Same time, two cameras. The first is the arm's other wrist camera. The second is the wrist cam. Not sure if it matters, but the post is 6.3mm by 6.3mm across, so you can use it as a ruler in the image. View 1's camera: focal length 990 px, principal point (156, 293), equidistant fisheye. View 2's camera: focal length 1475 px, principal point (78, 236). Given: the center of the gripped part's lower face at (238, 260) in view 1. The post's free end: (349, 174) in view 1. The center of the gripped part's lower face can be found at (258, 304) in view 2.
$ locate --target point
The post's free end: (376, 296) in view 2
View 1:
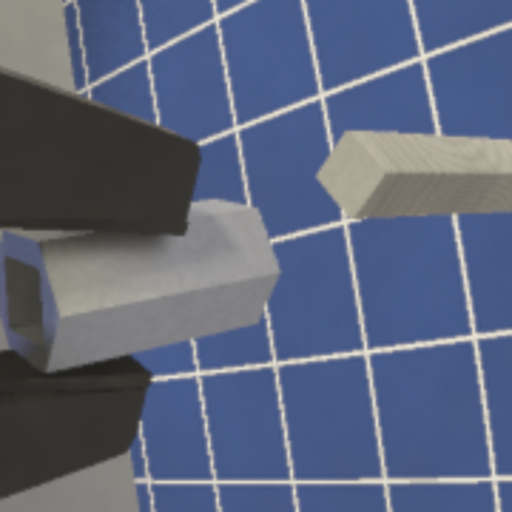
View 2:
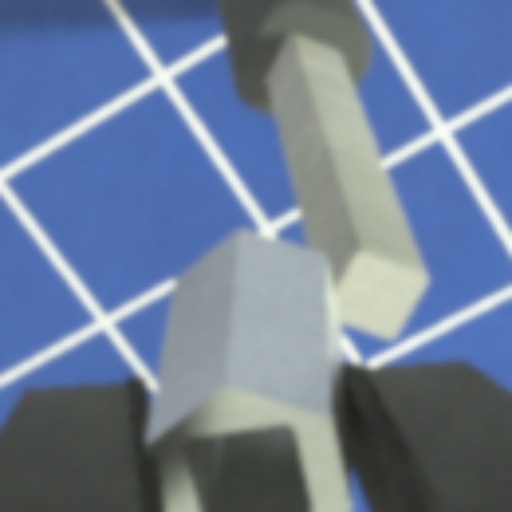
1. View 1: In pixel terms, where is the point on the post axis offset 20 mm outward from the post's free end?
(193, 175)
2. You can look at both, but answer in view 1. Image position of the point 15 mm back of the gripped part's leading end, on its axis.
(105, 284)
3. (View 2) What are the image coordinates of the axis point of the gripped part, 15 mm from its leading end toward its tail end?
(252, 408)
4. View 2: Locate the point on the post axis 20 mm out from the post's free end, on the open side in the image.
(422, 441)
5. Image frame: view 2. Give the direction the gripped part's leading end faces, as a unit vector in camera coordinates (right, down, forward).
[0.14, -0.41, 0.90]
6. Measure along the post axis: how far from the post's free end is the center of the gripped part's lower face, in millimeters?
8 mm
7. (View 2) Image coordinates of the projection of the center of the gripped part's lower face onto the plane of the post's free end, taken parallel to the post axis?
(249, 253)
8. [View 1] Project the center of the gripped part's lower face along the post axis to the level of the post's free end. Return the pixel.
(296, 255)
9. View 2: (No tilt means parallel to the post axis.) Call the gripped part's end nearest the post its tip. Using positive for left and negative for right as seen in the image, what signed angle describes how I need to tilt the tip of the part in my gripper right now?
5°
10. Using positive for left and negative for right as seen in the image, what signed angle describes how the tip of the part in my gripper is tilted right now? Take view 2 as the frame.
-5°
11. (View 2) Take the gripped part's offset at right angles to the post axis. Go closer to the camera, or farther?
Farther.
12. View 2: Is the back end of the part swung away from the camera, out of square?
No
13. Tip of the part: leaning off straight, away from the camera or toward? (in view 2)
Away
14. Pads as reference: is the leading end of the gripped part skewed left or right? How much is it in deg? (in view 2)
9° right
